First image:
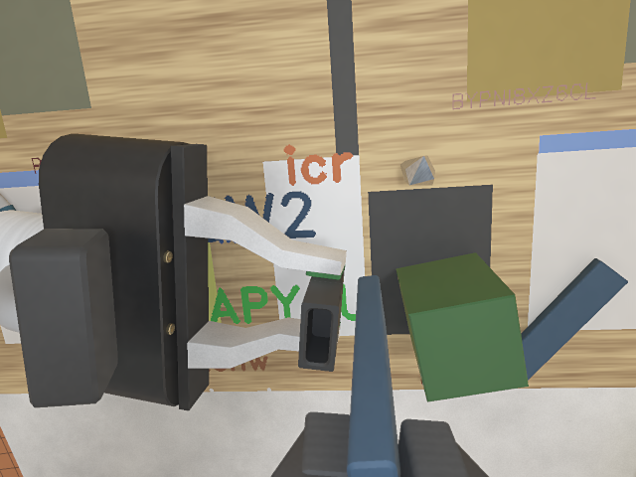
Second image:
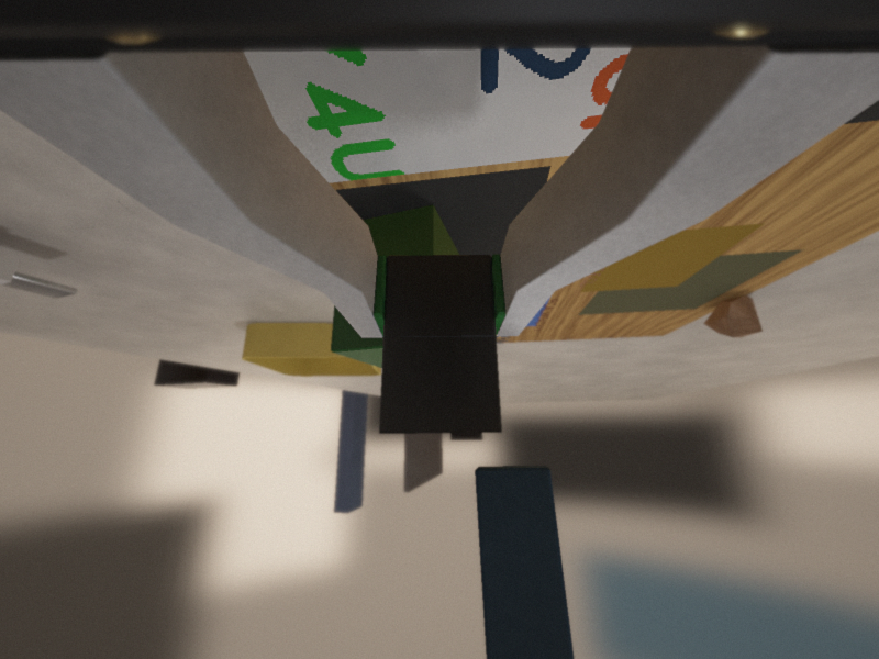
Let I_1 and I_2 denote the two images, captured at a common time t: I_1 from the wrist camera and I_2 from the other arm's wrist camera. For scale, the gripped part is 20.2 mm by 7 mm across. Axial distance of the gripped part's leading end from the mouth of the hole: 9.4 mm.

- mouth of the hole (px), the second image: (440,433)
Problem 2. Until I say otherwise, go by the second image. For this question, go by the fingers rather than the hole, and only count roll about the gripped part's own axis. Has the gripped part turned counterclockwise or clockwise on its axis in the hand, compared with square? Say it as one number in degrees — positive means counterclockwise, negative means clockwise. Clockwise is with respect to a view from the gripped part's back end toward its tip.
13
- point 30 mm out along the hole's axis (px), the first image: (306,388)
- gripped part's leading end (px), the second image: (511,466)
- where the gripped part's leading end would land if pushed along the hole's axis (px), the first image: (371,293)
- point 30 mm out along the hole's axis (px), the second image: (442,584)
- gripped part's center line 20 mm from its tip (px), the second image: (519,549)
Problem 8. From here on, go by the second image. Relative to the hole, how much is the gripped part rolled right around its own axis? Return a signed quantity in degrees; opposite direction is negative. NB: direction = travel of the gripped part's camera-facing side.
-13
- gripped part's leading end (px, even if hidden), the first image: (372,304)
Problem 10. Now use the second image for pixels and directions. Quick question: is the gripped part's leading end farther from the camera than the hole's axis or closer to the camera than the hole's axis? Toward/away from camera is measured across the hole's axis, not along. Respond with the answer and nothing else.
farther
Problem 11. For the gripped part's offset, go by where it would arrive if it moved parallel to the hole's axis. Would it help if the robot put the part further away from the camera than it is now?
No
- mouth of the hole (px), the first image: (318,337)
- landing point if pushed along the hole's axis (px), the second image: (509,431)
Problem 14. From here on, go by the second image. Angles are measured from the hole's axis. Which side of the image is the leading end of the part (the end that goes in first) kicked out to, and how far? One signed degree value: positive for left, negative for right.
2°
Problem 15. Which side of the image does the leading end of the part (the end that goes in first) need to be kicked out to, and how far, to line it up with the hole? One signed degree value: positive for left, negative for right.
-2°
